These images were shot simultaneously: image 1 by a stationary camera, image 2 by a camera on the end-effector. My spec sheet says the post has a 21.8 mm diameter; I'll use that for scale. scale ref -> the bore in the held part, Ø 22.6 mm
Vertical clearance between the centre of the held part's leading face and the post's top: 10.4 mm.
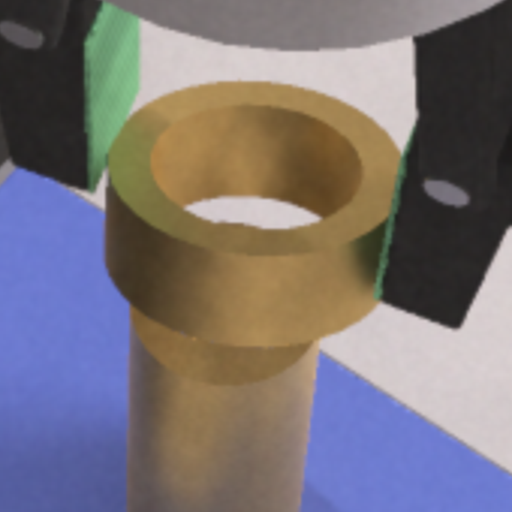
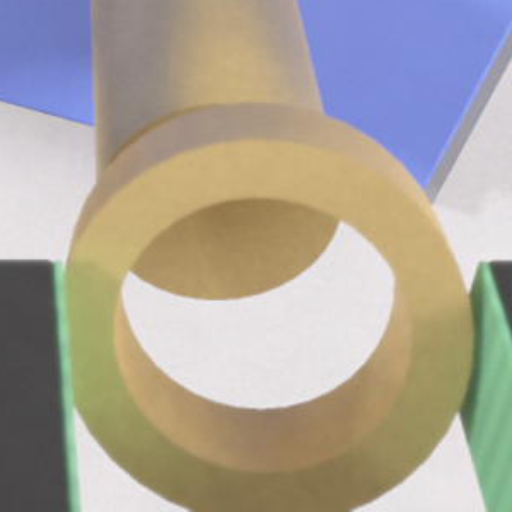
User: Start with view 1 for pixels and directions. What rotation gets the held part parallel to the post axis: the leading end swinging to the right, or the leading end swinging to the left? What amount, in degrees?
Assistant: 0°
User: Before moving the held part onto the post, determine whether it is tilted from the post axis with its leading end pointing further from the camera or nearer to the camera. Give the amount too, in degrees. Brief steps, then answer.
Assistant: If it were straight, the held part would be seen about 35° from end-on
It's seen about 54° from end-on
Its tail end leans 54 - 35 = 19° further from the camera, so its leading end points nearer to the camera
Final answer: nearer, 19°
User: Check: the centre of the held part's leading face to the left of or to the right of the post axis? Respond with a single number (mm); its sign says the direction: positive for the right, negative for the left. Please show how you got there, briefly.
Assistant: Leading end at x=248, y=258, post at x=226, y=302
Gap along the axis ≈ 10.4 mm
Pushed straight on, it lands at x=244, y=311
Its miss has a component of 18.3 px to the right
Scale that way ≈ 8.93 px/mm
Offset = 18.3 / 8.93 = 2.0 mm
Final answer: 2.0
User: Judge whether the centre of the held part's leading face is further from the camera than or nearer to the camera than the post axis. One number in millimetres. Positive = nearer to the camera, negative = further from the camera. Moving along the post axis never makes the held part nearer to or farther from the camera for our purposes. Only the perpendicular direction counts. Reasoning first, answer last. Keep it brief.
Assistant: View 1: leading end at x=248, y=258, post at x=226, y=302
View 2: leading end at x=255, y=283, post at x=218, y=205
Let g be the gap along the axis, d the offset away from view 1's camera, and s the offset to the right in view 1
s ≈ 2.0 mm
In view 1 it looks 4.9 mm out along the axis: 0.56 g + 0.83 d = 4.9
In view 2 it looks 6.8 mm out along the axis: 0.6 g - 0.8 d - 0.09 s = 6.8
Solving: g = 10.3 mm, d = -1.0 mm
Final answer: 1.0
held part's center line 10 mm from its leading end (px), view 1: x=255, y=181
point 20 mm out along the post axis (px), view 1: x=234, y=197
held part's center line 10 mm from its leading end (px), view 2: x=259, y=327
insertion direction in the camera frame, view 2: [0.09, -0.49, 0.87]
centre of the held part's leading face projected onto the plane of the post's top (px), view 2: x=243, y=209
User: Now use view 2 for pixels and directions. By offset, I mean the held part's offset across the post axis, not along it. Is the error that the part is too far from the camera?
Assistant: Yes
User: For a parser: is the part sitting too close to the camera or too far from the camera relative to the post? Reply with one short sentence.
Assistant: It is too far from the camera.
